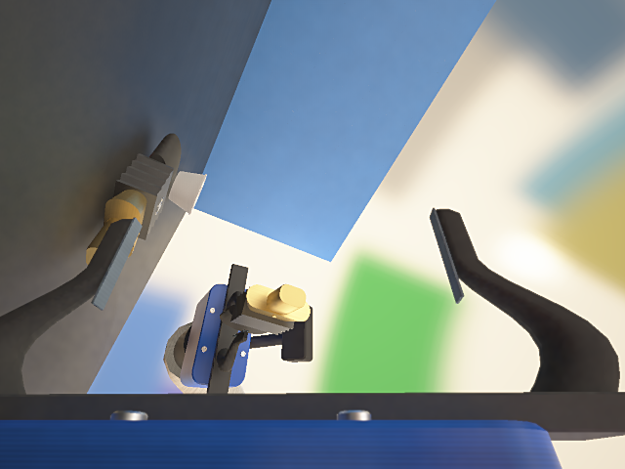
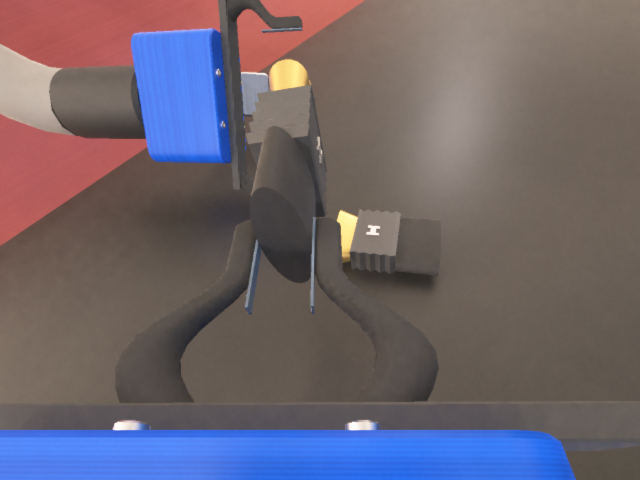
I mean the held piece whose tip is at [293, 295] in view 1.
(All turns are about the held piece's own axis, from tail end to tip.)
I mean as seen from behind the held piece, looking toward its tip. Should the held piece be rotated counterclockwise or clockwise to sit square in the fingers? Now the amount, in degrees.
Clockwise, 6°
